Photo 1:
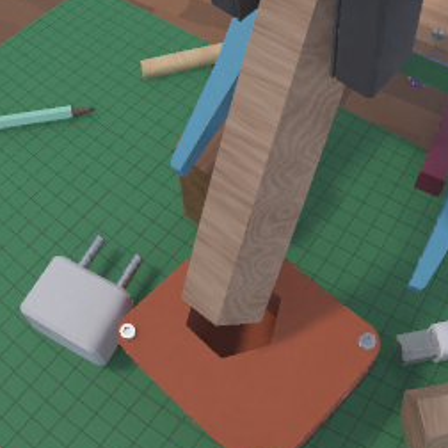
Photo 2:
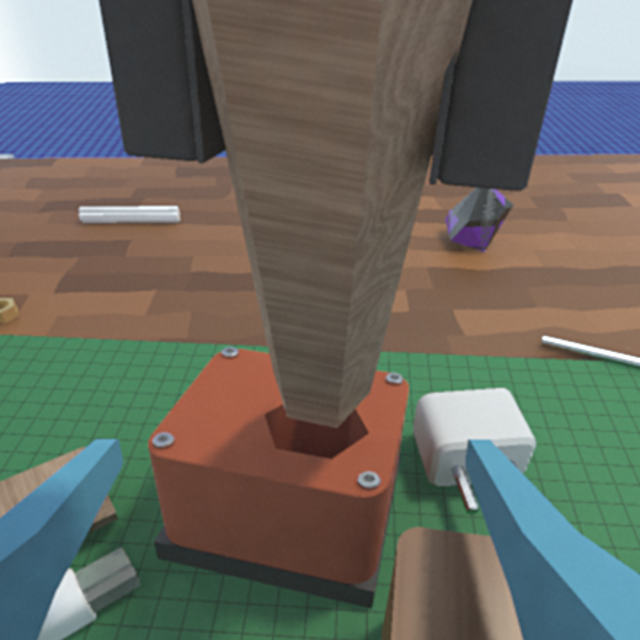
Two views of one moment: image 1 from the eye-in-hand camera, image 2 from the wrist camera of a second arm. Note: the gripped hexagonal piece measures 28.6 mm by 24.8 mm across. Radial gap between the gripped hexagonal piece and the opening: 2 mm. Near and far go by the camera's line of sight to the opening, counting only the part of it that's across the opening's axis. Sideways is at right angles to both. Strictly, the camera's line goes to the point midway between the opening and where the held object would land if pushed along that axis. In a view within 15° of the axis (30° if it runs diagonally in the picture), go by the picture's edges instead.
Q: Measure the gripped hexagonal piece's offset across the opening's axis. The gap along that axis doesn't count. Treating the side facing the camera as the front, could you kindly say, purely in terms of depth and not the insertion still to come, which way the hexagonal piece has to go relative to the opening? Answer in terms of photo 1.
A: Toward the front
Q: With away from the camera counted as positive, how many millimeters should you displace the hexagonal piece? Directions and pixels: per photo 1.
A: -1 mm
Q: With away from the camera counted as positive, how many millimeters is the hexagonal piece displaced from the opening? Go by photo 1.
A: 1 mm
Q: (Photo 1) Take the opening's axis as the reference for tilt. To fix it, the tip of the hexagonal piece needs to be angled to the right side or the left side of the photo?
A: It needs to be angled to the right side.
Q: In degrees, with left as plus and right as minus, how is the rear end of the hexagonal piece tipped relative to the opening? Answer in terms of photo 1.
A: -27°
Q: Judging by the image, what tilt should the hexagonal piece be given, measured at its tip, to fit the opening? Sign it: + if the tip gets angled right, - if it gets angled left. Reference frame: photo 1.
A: 27°
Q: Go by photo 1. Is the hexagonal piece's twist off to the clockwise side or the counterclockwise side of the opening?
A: counterclockwise
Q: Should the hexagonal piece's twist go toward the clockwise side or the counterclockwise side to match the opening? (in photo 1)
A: clockwise
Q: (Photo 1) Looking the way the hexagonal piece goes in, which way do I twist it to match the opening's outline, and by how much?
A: Clockwise, 2°
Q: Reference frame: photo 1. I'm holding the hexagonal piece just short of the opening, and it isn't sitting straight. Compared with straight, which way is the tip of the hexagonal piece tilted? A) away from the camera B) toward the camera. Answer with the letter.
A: B
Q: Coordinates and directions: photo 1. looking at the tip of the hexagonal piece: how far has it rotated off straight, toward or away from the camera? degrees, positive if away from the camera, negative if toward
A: -23°
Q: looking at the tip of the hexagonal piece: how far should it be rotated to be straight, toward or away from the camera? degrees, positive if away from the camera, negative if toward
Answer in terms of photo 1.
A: +23°
